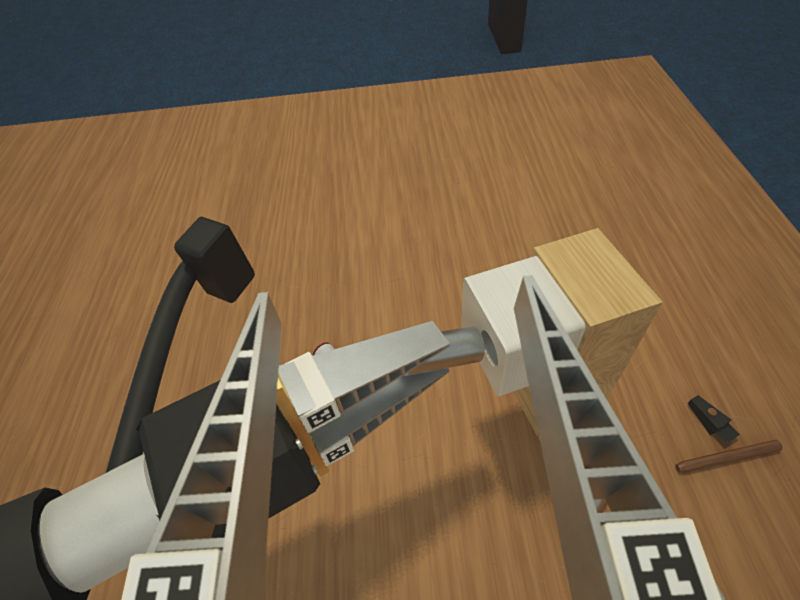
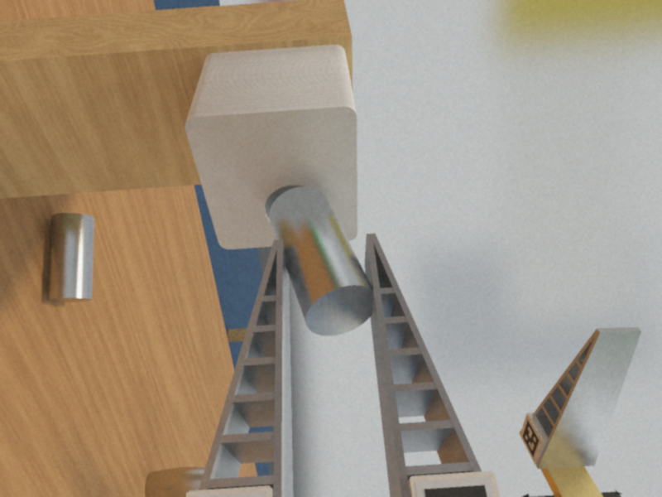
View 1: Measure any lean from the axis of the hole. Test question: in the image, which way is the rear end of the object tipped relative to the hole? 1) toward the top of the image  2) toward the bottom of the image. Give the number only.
1
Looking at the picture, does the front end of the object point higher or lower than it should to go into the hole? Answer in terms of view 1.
lower
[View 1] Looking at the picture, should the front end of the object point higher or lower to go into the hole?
higher
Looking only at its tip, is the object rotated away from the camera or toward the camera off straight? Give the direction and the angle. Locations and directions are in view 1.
Away from the camera, 13°
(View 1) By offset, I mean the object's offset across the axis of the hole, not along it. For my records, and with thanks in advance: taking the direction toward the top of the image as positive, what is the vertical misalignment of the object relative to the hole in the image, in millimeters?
+5 mm
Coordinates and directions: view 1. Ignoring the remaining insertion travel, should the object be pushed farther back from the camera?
No.
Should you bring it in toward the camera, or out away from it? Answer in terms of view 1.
In toward the camera
